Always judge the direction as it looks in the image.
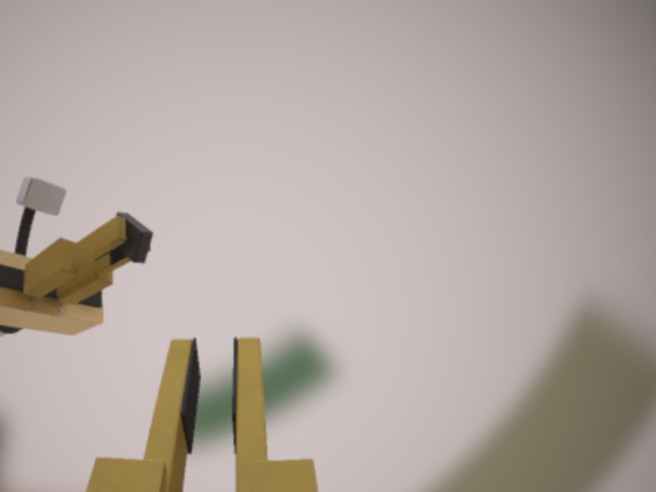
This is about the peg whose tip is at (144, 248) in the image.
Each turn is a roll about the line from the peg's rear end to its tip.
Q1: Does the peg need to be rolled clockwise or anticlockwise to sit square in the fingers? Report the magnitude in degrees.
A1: 16.1 degrees clockwise
